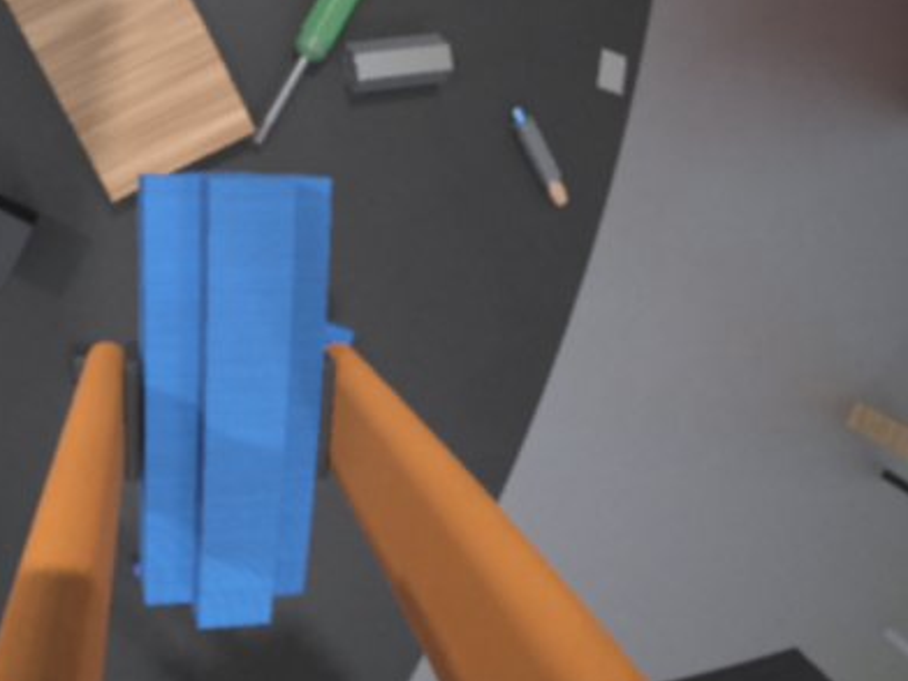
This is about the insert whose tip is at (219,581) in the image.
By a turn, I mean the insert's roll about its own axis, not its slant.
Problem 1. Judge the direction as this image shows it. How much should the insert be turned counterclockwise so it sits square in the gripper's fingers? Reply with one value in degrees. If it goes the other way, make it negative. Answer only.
-6
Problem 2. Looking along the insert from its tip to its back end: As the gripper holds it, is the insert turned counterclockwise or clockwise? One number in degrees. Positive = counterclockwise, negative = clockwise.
-6
